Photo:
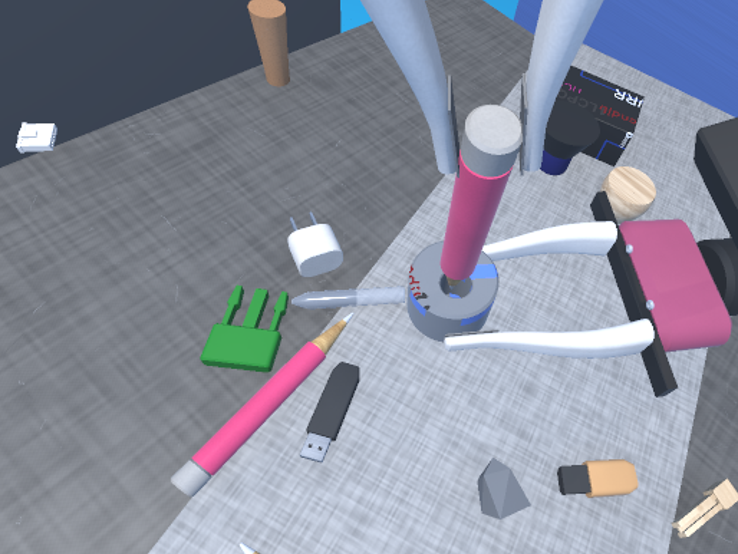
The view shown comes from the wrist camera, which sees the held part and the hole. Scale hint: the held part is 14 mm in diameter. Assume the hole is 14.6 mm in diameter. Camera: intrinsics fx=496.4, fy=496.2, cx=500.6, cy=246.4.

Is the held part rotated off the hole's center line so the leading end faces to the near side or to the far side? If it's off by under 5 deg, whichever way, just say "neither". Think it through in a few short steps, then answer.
Leading end at [451, 287]
50 mm back along its center line: [463, 243]
If it were straight, that would be at [465, 222]
The difference has a component of 19.9 px to the near side
At about 2.26 px/mm, that's 19.9 / 2.26 = 8.8 mm
Its back end leans asin(8.8 / 50) = 10° that way, so its leading end points to the far side
So: Far side
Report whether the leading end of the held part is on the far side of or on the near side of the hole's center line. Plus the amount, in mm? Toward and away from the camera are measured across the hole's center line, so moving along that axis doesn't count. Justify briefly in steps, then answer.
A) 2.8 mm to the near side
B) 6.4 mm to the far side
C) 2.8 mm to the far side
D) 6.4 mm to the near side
Leading end at [451, 287], hole at [456, 283]
Gap along the axis ≈ 0.2 mm
Pushed straight in, it lands at [451, 287]
Its miss has a component of 5.5 px to the near side
Scale that way ≈ 1.95 px/mm
Offset = 5.5 / 1.95 = 2.8 mm
So: A
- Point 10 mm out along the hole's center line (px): [459, 272]
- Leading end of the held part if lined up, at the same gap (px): [456, 282]
